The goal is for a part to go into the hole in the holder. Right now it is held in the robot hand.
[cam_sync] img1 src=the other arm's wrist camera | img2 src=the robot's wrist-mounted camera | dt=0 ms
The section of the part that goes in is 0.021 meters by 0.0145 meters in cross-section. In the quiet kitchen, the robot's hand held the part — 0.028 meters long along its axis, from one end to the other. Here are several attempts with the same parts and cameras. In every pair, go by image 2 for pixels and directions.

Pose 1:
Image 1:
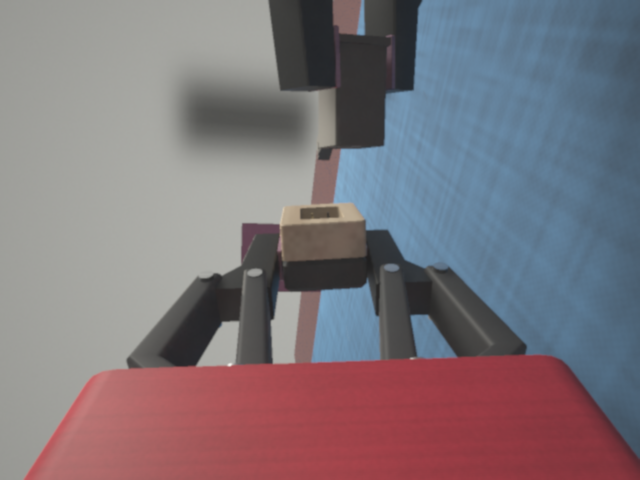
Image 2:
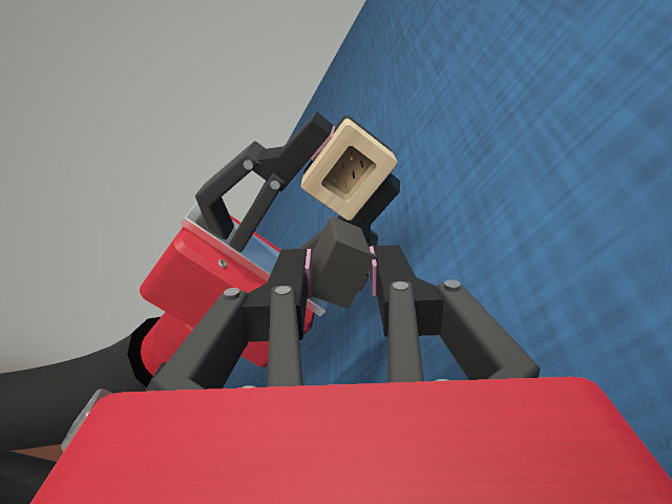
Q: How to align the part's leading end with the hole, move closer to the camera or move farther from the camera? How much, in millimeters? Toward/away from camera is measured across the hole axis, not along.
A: Closer, 21.8 mm

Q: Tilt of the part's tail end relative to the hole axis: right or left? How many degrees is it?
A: Right, 5 degrees

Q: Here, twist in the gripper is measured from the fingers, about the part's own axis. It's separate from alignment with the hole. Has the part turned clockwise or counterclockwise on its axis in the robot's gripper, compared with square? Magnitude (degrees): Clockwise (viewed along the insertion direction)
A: Clockwise, 27 degrees

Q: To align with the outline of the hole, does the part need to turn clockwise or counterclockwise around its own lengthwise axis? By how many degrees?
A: Clockwise, 12 degrees

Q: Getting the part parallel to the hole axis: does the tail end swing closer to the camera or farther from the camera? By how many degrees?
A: Farther, 2 degrees

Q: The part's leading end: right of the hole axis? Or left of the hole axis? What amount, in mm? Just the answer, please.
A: Left, 7.0 mm

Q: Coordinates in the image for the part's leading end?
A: (335, 244)

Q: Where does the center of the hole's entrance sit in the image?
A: (348, 174)

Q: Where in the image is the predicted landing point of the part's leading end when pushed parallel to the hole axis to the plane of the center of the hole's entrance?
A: (335, 222)

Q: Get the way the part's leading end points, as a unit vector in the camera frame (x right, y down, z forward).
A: [-0.09, -0.41, 0.91]

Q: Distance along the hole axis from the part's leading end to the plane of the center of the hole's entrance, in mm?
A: 23.5 mm

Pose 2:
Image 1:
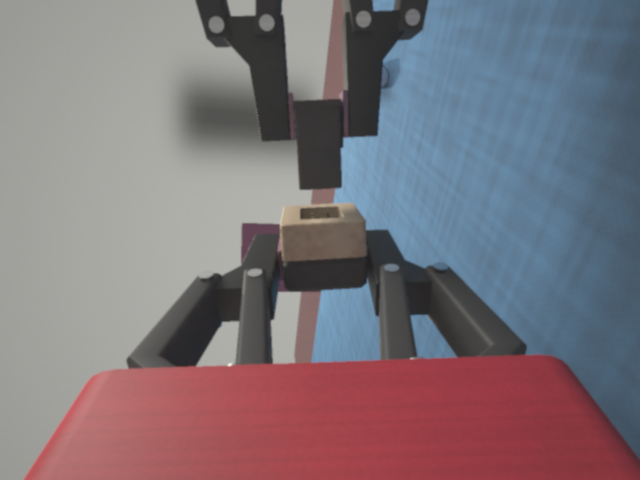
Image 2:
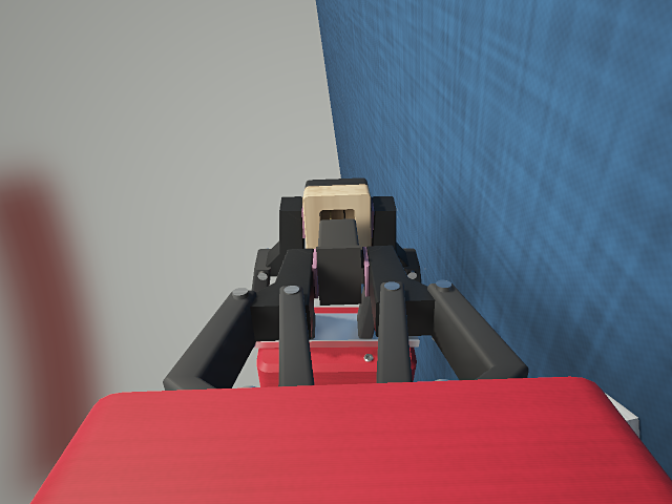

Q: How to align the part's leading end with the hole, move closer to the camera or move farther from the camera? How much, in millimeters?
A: 0.0 mm

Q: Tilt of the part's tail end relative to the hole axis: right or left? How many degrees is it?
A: 0 degrees

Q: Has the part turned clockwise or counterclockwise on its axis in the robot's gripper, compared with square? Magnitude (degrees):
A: 0 degrees

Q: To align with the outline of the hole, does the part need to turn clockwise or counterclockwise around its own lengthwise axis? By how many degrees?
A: 0 degrees

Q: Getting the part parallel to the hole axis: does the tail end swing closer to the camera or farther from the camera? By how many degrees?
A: 0 degrees

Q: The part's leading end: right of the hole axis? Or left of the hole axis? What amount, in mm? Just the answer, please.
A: 0.0 mm

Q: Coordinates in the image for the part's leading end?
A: (338, 243)

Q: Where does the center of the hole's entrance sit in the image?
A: (338, 233)

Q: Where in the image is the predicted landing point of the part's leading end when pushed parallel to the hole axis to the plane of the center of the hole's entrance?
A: (338, 233)

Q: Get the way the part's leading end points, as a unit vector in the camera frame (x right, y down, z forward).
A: [-0.01, -0.44, 0.90]

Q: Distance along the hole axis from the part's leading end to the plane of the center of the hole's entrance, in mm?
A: 9.9 mm

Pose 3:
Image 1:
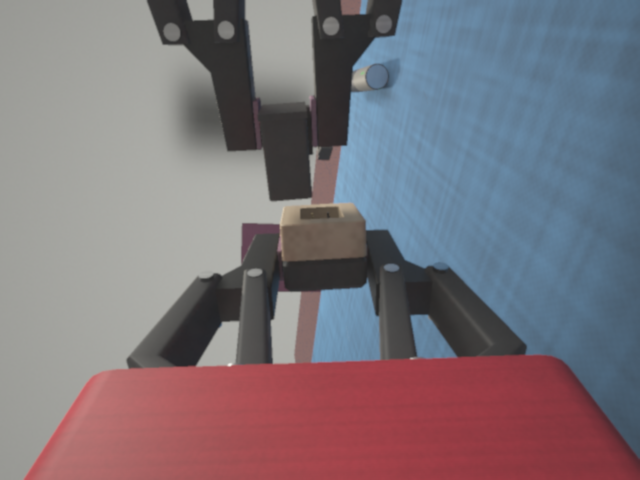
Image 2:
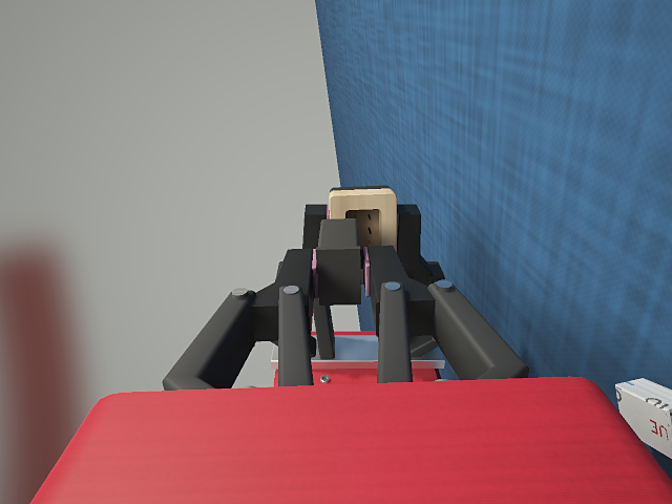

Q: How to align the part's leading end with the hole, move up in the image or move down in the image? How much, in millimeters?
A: Up, 1.0 mm

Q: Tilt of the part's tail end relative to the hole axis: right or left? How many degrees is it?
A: Left, 1 degree

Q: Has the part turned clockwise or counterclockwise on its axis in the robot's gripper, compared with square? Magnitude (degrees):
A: 0 degrees

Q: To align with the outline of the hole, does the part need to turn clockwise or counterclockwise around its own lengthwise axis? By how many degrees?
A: 0 degrees

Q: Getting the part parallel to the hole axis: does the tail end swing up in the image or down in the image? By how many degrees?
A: Up, 11 degrees

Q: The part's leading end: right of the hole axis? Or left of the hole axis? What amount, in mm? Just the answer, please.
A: Left, 10.1 mm

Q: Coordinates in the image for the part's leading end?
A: (340, 242)

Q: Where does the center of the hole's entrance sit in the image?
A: (363, 234)

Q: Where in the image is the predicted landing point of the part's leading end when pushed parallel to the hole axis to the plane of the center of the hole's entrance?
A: (339, 237)

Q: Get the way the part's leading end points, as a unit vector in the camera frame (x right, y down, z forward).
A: [0.02, -0.46, 0.89]

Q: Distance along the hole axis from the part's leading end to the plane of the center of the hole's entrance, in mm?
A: 8.7 mm

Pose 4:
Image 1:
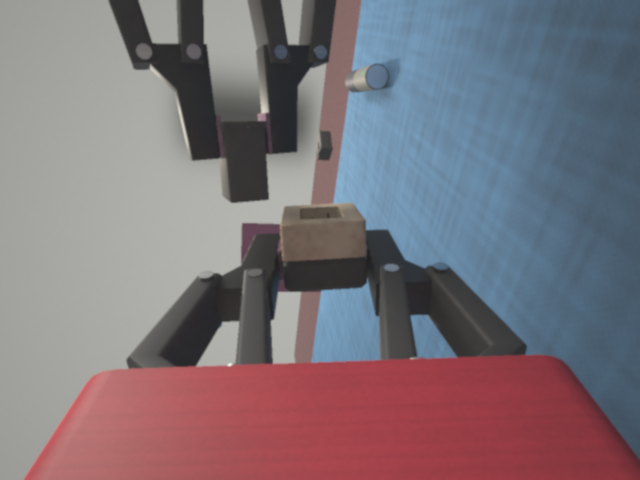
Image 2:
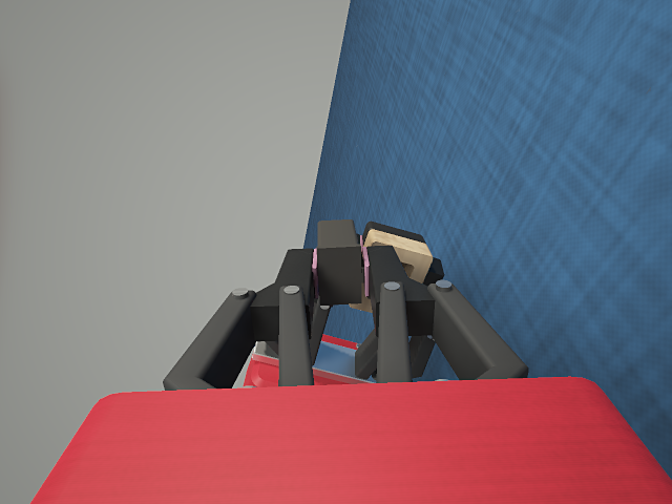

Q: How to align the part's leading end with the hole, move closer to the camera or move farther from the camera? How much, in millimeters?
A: Farther, 24.9 mm

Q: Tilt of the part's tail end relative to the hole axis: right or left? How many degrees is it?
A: Right, 1 degree

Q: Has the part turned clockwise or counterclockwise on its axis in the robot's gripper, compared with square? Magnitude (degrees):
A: 0 degrees

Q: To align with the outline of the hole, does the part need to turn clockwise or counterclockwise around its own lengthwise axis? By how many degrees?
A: Clockwise, 19 degrees

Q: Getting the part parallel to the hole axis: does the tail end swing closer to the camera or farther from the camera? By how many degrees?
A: 0 degrees

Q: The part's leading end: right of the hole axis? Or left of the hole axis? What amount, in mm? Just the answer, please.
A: Left, 19.3 mm

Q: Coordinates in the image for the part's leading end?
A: (336, 244)

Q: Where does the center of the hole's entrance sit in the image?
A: (390, 282)

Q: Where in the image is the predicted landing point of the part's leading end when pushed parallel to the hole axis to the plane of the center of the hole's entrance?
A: (336, 239)

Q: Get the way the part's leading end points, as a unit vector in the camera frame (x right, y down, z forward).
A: [-0.04, -0.42, 0.91]

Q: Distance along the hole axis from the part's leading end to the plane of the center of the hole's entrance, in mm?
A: 4.6 mm
